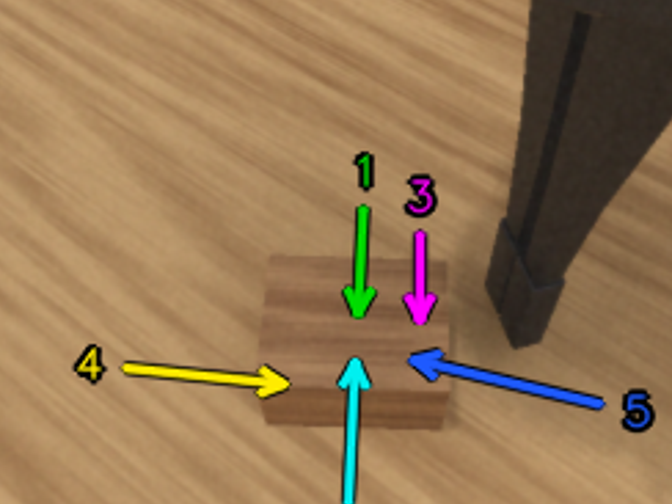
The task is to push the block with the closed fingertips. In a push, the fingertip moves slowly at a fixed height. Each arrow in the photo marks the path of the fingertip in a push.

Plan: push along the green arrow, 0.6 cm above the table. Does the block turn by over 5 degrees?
No
